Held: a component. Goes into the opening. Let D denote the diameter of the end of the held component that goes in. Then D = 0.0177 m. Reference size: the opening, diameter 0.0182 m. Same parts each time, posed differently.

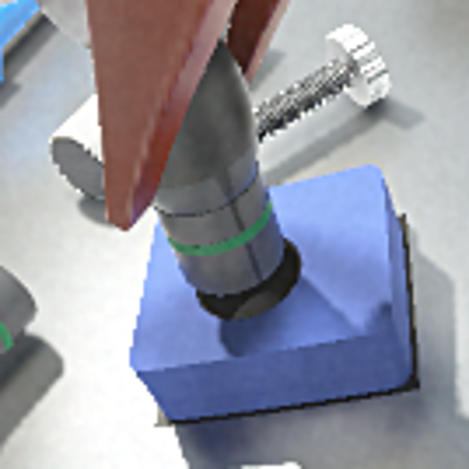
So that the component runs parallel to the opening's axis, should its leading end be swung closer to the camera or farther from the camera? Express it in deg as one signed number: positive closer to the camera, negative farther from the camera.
-2
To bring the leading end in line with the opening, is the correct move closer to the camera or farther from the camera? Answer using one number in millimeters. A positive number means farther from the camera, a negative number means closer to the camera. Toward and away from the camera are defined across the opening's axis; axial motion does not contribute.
2

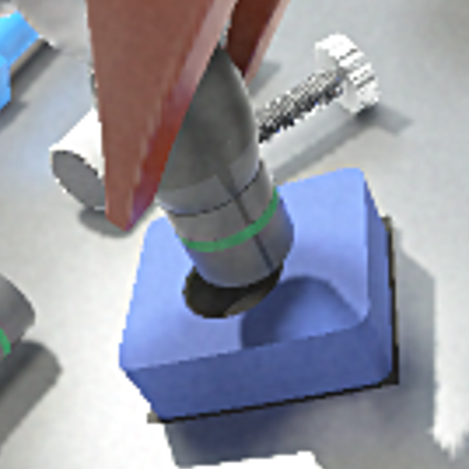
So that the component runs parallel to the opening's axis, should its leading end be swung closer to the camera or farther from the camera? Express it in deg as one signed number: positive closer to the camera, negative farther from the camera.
2
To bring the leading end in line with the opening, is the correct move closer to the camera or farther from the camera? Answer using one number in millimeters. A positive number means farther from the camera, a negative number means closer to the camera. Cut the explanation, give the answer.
6

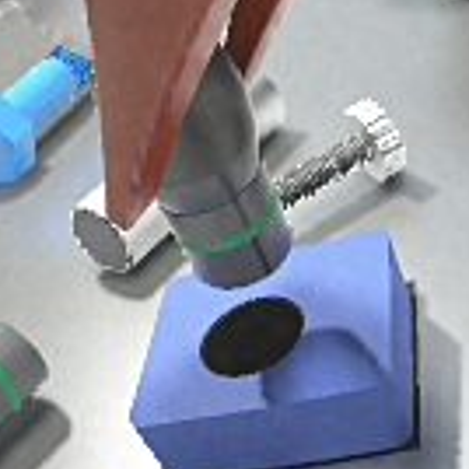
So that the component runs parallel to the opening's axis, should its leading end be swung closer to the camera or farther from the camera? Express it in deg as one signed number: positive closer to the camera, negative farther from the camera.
7
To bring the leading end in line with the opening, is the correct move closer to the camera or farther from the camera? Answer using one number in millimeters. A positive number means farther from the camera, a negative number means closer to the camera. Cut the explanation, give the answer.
-2

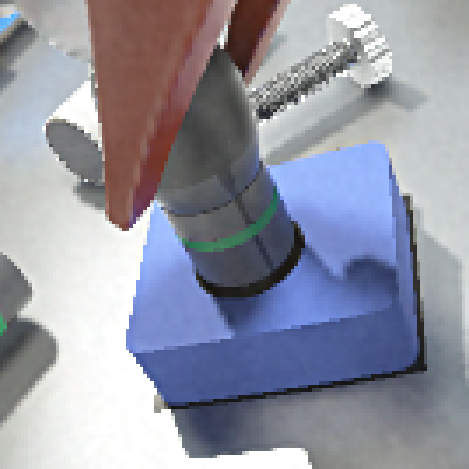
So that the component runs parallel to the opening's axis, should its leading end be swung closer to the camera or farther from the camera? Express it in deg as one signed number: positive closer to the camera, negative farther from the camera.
0
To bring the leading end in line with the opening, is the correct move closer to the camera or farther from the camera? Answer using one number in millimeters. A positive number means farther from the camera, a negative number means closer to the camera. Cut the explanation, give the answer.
0
